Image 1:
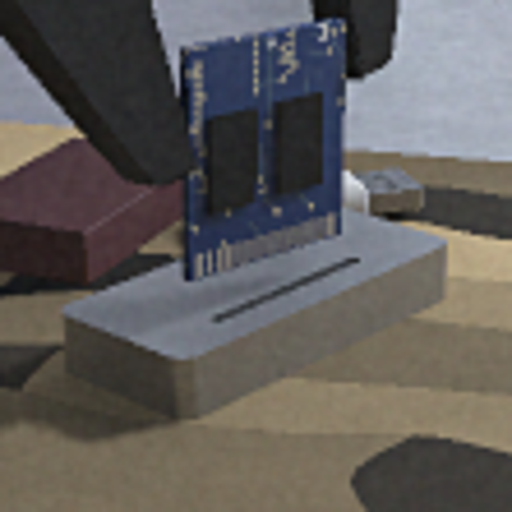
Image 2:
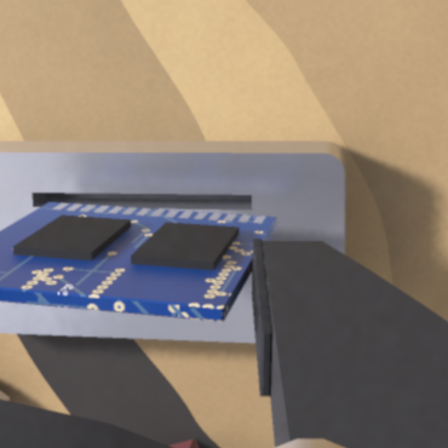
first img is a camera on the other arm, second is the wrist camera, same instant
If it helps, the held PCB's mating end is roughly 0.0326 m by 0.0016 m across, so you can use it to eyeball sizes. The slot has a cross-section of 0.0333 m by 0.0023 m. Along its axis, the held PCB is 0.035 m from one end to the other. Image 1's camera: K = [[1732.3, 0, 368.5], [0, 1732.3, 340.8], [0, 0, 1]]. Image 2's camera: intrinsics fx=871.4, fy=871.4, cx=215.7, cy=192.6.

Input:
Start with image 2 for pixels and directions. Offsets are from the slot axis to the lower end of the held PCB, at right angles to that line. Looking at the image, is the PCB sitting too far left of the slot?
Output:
No

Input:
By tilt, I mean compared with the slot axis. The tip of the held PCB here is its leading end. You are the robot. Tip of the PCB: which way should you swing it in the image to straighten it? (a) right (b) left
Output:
b

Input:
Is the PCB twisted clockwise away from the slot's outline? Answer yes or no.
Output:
Yes
